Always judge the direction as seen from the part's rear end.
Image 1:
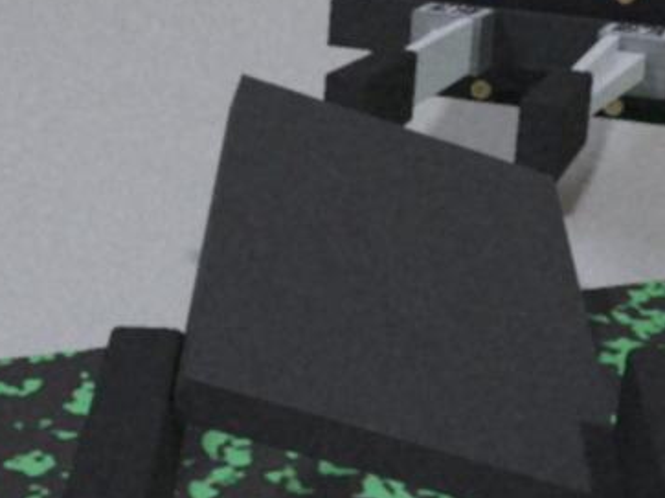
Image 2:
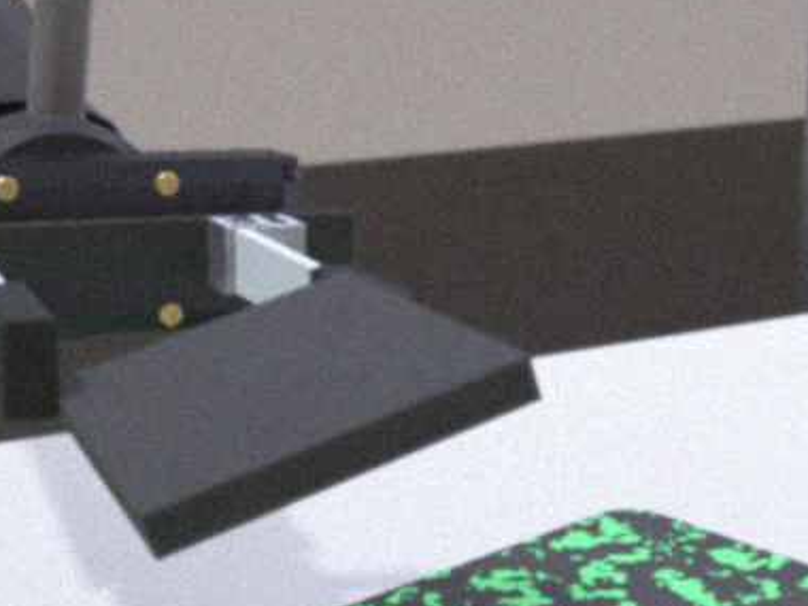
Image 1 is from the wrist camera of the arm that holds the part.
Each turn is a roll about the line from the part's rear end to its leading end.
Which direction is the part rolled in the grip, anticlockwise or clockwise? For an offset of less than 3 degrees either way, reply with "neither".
clockwise
